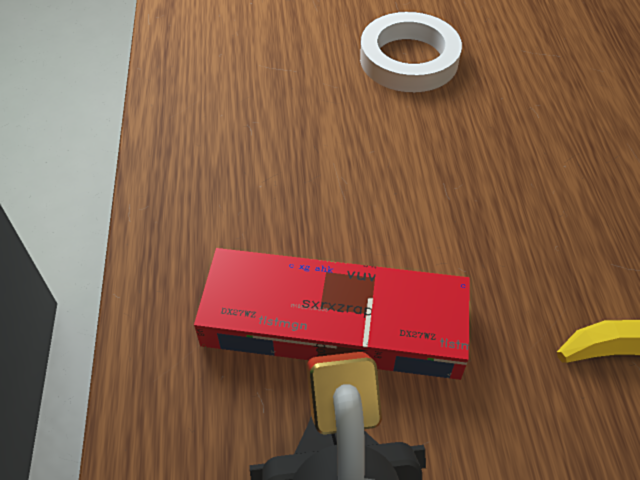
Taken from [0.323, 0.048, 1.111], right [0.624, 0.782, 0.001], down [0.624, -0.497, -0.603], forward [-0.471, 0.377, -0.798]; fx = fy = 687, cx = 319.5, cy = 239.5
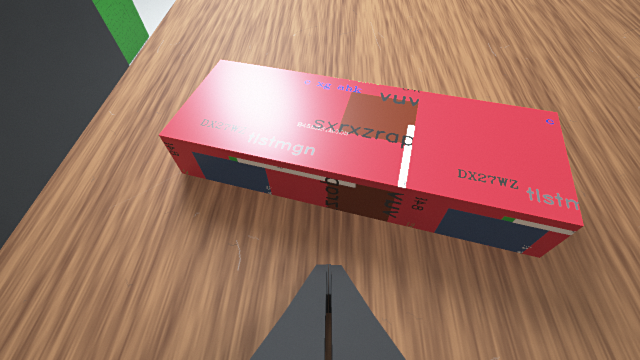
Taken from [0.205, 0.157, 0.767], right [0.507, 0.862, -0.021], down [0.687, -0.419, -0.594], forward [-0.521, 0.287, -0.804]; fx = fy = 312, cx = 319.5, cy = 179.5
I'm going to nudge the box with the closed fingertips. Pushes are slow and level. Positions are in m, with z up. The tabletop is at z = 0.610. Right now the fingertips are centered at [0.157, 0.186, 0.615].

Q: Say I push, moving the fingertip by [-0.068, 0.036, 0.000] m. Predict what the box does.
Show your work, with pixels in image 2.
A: The push goes from [328, 272] to [321, 156].
In image 2, it goes mostly up.
The center of mass is at [357, 144]. Projected to the push's height, it's at [356, 158].
The push's line passes left of the center of mass.
Pushing up, left of the center of mass, turns it clockwise.
Answer: It slides, and turns clockwise by about 20° (seen from above).
